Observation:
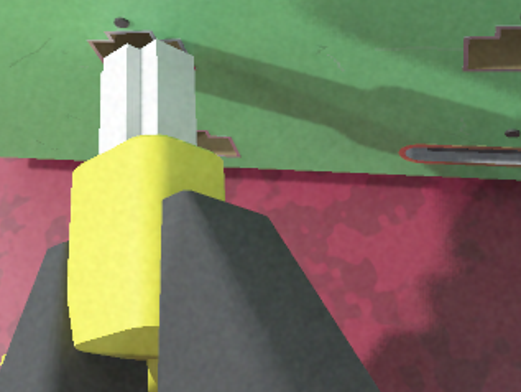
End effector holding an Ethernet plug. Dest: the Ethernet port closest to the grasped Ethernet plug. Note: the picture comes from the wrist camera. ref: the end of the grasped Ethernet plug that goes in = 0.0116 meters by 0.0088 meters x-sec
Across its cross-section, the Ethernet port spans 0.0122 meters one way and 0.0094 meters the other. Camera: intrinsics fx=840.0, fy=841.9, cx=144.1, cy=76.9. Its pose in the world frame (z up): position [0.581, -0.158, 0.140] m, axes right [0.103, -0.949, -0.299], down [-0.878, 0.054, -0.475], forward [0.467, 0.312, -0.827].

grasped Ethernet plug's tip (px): (146,63)
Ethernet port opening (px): (142,55)
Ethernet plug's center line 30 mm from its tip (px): (147,282)
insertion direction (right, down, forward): [0.17, -0.88, 0.44]
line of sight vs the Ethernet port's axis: 62°
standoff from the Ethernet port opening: 1 mm
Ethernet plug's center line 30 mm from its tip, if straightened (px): (104,282)
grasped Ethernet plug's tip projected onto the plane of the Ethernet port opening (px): (148,55)
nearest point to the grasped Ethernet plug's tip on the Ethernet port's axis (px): (140,63)

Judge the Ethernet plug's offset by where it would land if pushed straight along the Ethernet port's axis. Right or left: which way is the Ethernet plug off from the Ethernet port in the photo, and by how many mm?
Right, 1 mm

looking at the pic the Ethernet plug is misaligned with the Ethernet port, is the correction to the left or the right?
to the left

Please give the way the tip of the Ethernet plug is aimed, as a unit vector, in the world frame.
[0.99, 0.11, 0.00]

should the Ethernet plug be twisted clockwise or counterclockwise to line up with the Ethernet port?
clockwise

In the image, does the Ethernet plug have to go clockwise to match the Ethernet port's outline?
Yes.

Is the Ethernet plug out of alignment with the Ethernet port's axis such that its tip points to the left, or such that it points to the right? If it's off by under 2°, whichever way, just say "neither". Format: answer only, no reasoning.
left

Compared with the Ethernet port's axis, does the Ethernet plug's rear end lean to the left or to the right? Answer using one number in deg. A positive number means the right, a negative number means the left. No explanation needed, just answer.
9

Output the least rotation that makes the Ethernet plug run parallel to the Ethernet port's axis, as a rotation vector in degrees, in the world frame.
[0, 0, -10]

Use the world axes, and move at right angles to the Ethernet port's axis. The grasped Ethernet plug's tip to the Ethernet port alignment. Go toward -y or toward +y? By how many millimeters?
+y, 1 mm

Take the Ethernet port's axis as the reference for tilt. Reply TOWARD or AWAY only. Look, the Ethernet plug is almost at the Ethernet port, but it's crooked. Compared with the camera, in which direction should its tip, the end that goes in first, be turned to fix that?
TOWARD

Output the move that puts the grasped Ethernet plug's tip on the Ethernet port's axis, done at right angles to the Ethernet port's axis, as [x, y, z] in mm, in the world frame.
[0.1, 0.9, 0.1]

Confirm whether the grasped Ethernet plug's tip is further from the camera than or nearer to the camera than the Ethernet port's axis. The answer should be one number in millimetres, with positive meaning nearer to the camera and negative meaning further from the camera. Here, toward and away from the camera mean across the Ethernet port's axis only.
0

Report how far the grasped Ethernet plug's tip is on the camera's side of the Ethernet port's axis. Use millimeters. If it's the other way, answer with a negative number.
0
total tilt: 10°
